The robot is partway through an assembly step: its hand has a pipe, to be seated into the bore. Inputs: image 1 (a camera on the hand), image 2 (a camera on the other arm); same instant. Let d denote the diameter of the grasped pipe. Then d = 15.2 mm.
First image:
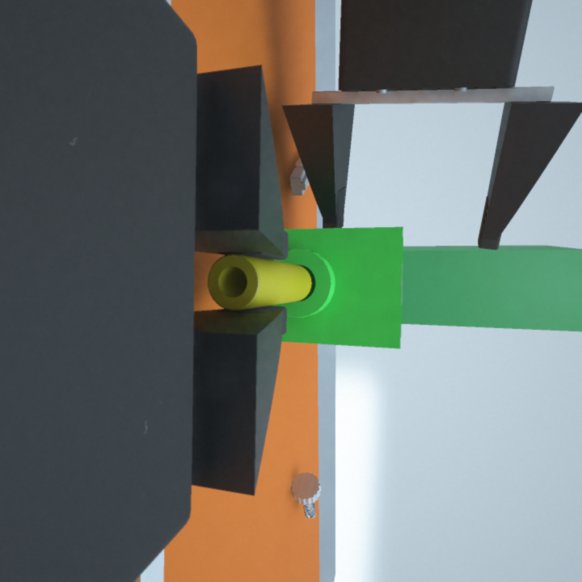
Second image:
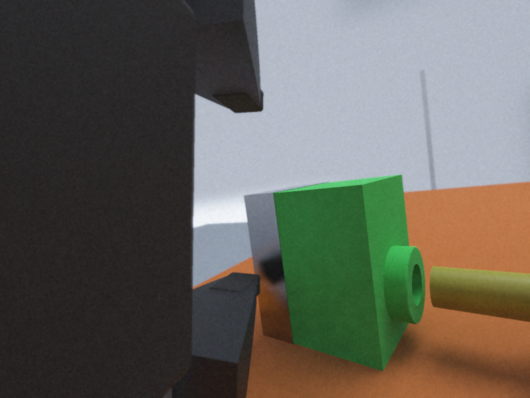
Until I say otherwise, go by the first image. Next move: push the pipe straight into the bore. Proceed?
Yes. It's lined up and straight, so slide it straight in.
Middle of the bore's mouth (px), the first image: (297, 283)
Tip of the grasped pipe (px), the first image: (293, 283)
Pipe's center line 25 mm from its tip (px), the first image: (274, 282)
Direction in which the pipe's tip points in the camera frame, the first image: [0.27, -0.01, 0.96]
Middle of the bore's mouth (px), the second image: (417, 284)
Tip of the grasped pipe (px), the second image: (433, 286)
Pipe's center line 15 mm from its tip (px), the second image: (482, 292)
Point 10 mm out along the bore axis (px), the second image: (446, 287)
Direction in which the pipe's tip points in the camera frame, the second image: [-0.77, 0.06, 0.64]
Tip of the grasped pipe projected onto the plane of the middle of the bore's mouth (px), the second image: (417, 284)
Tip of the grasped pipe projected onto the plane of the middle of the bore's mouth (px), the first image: (297, 283)

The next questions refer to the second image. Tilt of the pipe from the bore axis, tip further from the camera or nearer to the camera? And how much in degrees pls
0°
